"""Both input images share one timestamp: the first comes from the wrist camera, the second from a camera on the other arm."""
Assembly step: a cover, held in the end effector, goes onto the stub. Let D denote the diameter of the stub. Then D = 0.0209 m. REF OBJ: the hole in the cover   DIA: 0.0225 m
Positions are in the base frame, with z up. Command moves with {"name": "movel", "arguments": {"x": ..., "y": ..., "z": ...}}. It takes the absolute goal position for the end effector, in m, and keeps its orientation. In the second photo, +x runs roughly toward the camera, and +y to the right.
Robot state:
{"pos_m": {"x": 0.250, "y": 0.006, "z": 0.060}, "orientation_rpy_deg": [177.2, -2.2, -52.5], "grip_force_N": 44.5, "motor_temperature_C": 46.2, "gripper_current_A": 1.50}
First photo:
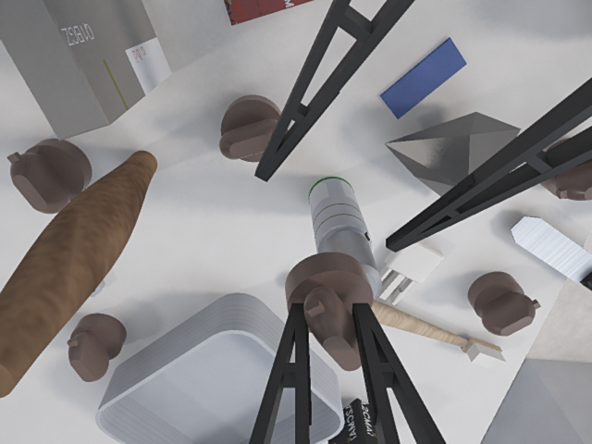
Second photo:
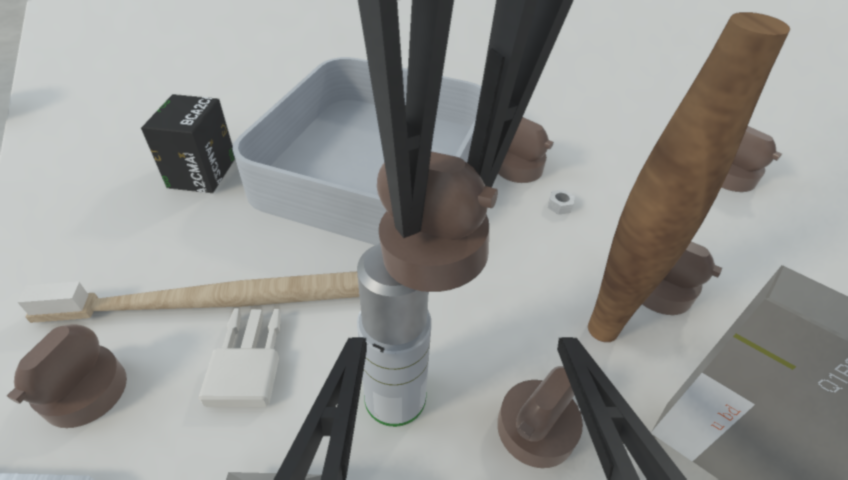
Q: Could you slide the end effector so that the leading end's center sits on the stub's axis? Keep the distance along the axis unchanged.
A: {"name": "movel", "arguments": {"x": 0.254, "y": -0.005, "z": 0.060}}
